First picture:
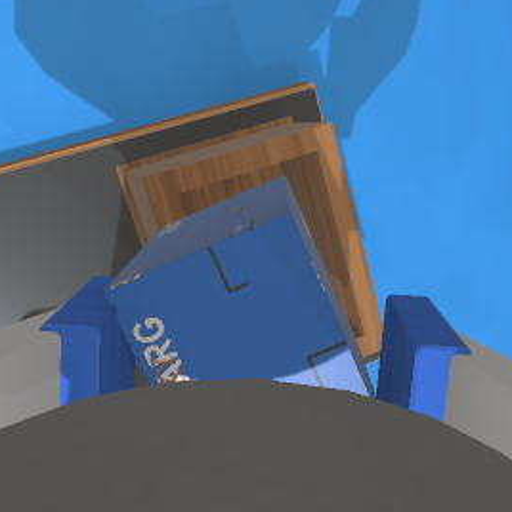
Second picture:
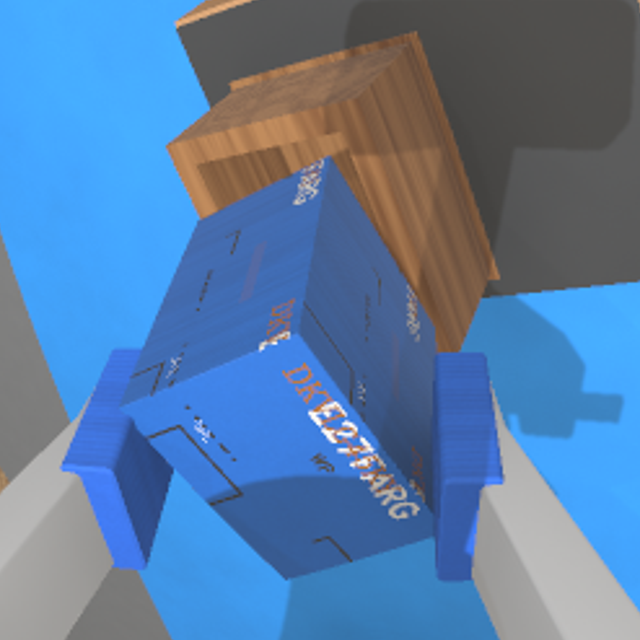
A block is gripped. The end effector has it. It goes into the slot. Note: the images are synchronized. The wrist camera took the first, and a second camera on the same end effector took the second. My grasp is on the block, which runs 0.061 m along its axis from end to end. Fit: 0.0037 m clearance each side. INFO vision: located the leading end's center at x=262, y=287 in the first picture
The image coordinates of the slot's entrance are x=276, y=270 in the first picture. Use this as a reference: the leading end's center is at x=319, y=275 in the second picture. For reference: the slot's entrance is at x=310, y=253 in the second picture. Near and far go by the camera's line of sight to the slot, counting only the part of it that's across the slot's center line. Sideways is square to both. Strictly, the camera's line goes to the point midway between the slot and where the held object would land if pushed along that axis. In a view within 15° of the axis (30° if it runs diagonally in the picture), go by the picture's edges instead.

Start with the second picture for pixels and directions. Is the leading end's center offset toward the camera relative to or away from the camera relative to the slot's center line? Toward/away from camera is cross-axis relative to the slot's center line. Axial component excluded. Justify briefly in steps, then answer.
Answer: The second picture: leading end at x=319, y=275, slot at x=310, y=253
The first picture: leading end at x=262, y=287, slot at x=276, y=270
Let g be the gap along the axis, d the offset away from the second picture's camera, and s the offset to the right in the second picture
s ≈ 4.9 mm
In the second picture it looks 2.9 mm out along the axis: 0.68 g + 0.74 d - 0.01 s = 2.9
In the first picture it looks 5.6 mm across the axis (down is positive): -1.0 d - 0.08 s = 5.6
Solving: g = 10.9 mm, d = -6.0 mm
Answer: toward
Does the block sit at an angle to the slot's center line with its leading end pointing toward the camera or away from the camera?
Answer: away
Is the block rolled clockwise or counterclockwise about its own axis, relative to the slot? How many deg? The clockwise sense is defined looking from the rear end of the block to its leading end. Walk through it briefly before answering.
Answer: Across its leading end, its midline runs from x=257, y=303 to x=385, y=246
Matched to the slot, that would run from x=252, y=296 to x=390, y=254
So it's rolled about 8° counterclockwise
Answer: counterclockwise, 8°
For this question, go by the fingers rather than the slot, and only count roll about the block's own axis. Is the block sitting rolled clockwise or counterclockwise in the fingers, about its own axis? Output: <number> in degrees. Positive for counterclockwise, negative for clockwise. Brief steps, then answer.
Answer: Across its leading end, its midline runs from x=257, y=303 to x=385, y=246
Square in the fingers, that would run from x=245, y=275 to x=394, y=276
So it's rolled about 27° counterclockwise
Answer: 27
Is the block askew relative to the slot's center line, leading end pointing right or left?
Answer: left
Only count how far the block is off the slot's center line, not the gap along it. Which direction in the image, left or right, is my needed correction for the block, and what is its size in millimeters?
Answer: Left, 4.9 mm
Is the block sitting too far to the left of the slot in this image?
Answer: No
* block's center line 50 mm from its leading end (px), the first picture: x=258, y=356
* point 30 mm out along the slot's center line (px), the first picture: x=317, y=292
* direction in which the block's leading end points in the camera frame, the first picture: [-0.06, -0.19, 0.98]
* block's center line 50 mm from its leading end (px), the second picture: x=296, y=430
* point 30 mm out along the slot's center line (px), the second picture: x=254, y=329
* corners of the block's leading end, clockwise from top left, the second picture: x=198, y=221, x=330, y=154, x=434, y=326, x=311, y=376
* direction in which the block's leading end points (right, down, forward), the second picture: [0.00, -0.50, 0.87]
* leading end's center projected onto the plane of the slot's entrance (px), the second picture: x=337, y=249
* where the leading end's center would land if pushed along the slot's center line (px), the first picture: x=250, y=279
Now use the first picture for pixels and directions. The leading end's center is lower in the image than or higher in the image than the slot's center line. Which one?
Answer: lower
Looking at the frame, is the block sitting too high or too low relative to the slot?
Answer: Too low
